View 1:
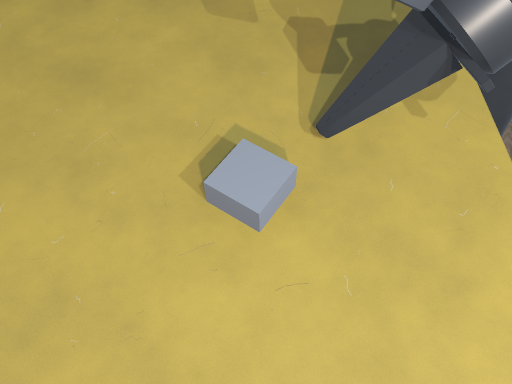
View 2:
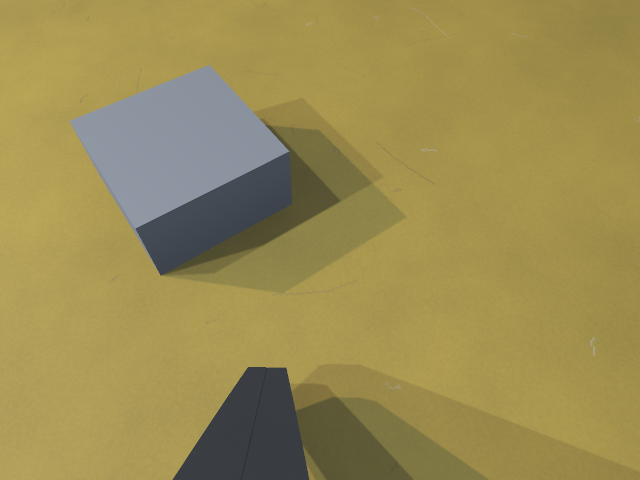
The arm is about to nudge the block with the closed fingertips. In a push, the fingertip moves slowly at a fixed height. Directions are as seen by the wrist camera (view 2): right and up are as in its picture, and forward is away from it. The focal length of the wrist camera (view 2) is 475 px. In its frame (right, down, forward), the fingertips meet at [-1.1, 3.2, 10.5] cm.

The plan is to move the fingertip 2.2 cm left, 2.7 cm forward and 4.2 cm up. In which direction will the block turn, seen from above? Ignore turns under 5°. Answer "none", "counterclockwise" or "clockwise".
none

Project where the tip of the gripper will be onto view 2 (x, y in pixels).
[200, 205]

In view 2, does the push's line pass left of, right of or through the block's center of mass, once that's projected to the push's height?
Through it
